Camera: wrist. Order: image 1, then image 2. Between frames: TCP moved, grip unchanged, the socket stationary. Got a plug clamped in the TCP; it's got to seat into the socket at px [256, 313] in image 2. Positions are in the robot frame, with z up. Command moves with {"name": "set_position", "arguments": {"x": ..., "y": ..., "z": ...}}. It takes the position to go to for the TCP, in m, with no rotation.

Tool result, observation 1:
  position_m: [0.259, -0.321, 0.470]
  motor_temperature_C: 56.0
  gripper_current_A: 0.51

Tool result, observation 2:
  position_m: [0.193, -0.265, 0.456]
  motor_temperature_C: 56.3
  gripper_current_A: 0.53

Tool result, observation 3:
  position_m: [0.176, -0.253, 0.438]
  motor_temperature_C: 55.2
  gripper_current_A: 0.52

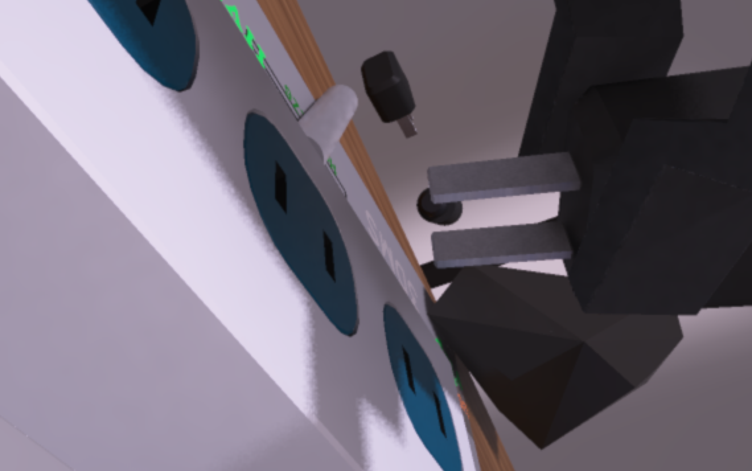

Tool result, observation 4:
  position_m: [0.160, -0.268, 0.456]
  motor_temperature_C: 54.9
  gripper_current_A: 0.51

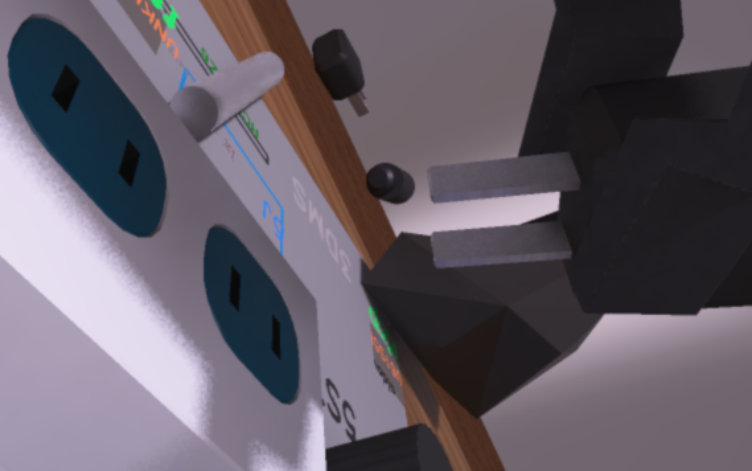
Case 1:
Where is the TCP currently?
[0.160, -0.268, 0.456]
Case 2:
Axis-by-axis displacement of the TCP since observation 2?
[-0.033, -0.003, 0.000]
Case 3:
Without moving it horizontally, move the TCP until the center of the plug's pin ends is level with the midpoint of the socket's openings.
{"name": "set_position", "arguments": {"x": 0.160, "y": -0.268, "z": 0.427}}
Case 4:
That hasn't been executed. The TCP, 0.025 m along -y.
{"name": "set_position", "arguments": {"x": 0.160, "y": -0.293, "z": 0.456}}
